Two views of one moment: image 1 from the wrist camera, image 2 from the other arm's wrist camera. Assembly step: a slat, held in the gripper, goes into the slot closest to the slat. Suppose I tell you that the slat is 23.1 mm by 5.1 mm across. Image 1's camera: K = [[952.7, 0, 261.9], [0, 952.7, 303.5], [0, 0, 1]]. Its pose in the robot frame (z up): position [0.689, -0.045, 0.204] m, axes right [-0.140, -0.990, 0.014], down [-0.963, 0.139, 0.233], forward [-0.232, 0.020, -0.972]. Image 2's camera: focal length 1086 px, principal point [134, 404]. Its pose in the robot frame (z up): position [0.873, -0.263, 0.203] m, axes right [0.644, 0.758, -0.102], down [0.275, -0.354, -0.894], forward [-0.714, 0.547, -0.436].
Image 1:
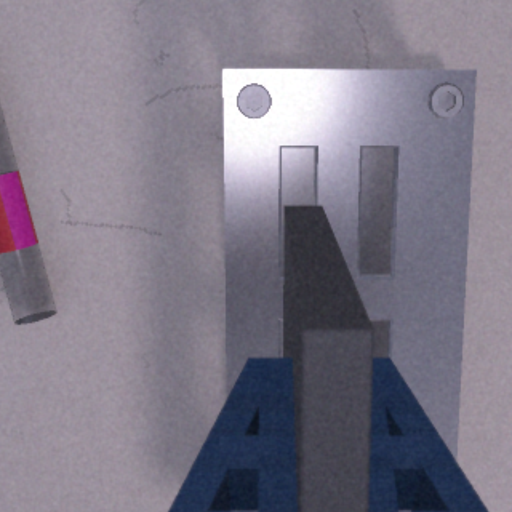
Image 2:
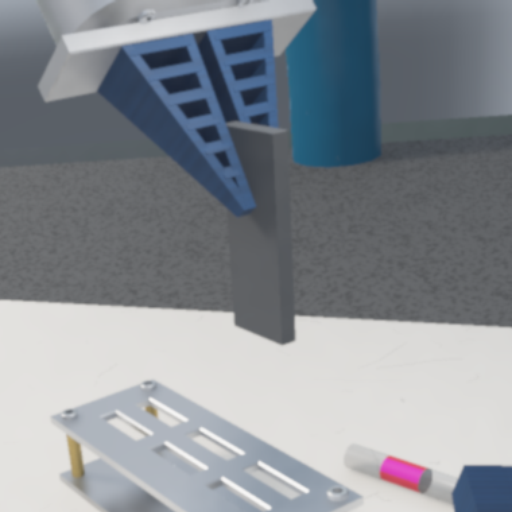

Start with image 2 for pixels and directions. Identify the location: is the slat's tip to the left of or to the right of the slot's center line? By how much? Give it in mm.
left, 0.7 mm
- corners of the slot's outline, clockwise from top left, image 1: [281, 148], [315, 148], [313, 277], [281, 277]
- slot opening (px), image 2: [274, 479]
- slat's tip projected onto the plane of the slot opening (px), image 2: [271, 473]
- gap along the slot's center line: 48.6 mm
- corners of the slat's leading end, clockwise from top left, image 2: [234, 326], [247, 321], [295, 341], [282, 346]
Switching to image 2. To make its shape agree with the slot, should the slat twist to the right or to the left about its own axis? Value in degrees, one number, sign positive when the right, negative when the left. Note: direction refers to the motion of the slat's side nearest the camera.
0
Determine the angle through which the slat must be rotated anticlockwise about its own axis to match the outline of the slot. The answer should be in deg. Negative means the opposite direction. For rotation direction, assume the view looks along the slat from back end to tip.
0
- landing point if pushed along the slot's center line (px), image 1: [288, 232]
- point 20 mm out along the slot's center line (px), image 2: [271, 423]
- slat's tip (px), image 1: [302, 289]
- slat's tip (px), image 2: [264, 333]
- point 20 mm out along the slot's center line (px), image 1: [304, 230]
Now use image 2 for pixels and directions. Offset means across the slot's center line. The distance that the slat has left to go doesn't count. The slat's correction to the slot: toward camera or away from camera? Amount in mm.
Toward camera, 3.9 mm.
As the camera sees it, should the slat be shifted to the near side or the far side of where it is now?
the near side
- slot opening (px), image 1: [298, 213]
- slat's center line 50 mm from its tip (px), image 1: [325, 422]
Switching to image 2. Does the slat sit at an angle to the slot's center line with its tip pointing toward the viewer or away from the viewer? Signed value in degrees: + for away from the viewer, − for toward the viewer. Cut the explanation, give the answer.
-1
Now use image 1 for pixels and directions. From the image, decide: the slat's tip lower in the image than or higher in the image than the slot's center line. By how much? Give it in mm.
lower, 3.5 mm
